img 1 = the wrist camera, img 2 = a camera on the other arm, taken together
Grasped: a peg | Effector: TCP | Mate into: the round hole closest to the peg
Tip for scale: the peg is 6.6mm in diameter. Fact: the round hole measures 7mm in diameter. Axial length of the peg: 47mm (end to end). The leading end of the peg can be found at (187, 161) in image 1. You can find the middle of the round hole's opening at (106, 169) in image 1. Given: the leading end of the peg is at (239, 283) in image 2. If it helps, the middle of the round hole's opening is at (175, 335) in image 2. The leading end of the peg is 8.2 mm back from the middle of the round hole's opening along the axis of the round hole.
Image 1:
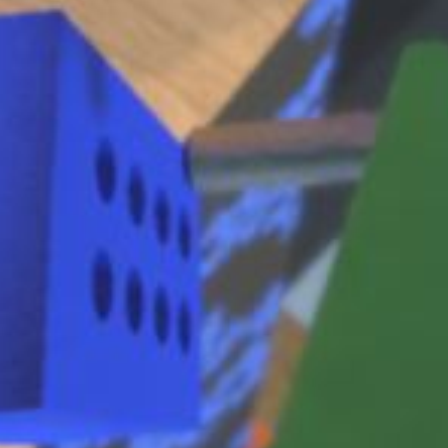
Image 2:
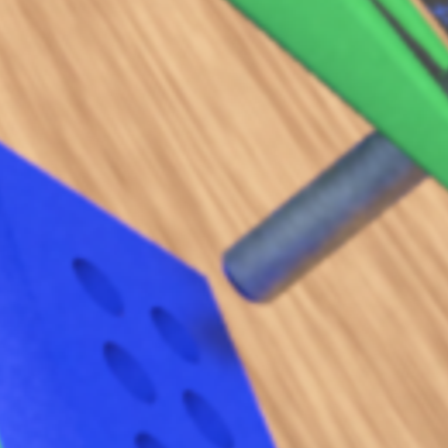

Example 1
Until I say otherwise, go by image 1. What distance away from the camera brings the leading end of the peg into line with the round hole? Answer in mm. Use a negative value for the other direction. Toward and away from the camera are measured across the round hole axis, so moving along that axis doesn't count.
0.0
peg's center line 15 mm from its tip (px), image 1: (336, 148)
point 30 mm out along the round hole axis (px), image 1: (404, 141)
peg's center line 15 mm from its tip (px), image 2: (360, 186)
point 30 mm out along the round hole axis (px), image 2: (417, 140)
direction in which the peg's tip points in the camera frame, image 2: [-0.67, 0.62, 0.40]
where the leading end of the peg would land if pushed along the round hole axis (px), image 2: (175, 334)
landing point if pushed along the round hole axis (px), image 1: (106, 169)

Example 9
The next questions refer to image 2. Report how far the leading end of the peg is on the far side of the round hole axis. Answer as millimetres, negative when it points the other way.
0.0
